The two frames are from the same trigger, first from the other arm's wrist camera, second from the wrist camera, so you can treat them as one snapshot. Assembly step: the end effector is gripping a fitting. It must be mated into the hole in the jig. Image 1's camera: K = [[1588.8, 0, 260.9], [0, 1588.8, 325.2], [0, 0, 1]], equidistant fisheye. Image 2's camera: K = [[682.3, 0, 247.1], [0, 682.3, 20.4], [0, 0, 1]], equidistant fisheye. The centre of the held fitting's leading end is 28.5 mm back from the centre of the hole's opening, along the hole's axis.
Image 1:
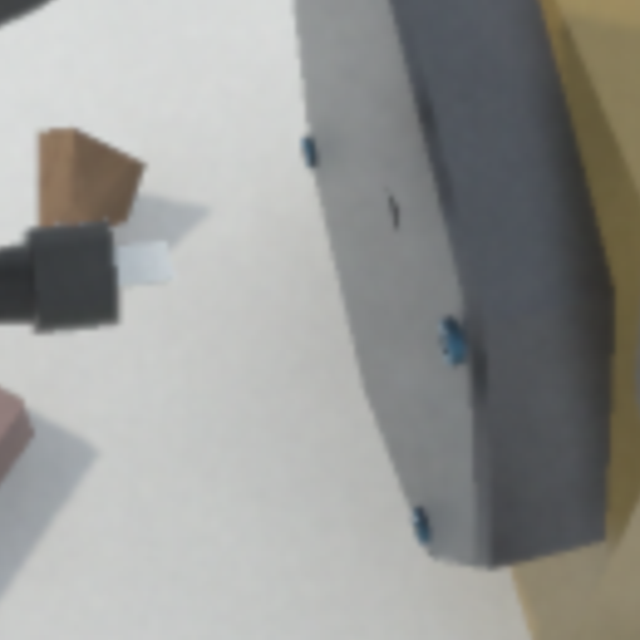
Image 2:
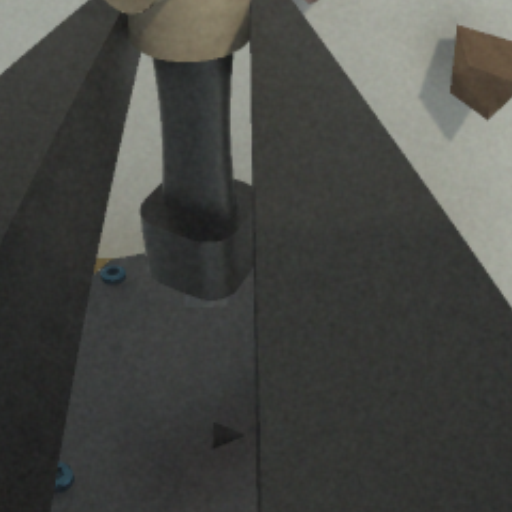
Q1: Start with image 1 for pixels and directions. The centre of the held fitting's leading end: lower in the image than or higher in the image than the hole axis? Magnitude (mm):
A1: lower, 1.1 mm
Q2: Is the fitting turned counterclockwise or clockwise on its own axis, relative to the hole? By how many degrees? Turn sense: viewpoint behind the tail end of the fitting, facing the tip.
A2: clockwise, 27°
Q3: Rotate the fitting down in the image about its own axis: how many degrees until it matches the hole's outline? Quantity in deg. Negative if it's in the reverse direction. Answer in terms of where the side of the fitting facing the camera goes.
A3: -27
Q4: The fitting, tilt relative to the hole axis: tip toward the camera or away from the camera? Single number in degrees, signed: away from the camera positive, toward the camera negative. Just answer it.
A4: +8
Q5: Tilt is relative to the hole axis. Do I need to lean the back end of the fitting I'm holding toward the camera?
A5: No.
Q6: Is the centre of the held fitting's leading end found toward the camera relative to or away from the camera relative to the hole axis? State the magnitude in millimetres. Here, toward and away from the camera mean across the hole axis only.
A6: toward, 0.6 mm
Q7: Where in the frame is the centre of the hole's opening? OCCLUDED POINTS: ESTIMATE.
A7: (394, 210)
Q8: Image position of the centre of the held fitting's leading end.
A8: (169, 267)
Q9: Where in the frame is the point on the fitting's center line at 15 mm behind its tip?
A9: (47, 280)
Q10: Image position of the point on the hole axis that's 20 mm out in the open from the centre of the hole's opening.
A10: (236, 243)
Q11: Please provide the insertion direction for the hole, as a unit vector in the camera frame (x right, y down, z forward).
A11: [0.97, -0.21, 0.08]
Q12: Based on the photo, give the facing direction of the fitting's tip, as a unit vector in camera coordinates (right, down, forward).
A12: [0.97, -0.11, 0.23]
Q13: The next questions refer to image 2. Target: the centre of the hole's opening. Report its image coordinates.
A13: (223, 435)
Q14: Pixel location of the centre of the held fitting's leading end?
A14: (206, 298)
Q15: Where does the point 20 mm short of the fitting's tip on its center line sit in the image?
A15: (198, 184)
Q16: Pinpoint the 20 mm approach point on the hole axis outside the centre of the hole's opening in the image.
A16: (218, 345)
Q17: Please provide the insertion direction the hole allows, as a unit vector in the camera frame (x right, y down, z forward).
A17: [0.02, 0.97, 0.24]
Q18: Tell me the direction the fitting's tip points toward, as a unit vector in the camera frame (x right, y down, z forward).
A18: [0.01, 0.91, 0.42]
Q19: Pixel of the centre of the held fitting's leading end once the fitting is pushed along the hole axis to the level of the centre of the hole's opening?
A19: (215, 434)
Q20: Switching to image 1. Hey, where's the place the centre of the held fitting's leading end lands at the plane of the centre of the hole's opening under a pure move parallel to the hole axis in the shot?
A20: (396, 219)
